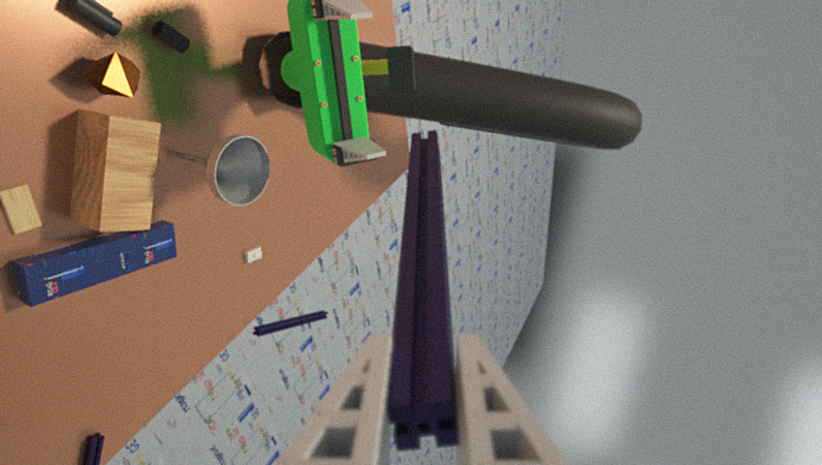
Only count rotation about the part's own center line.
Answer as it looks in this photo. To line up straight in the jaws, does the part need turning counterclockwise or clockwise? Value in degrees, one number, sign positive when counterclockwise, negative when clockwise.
-9

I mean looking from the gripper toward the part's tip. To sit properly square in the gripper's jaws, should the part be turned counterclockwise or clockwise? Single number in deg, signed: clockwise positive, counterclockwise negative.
9

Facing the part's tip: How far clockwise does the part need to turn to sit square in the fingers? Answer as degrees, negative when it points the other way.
-9
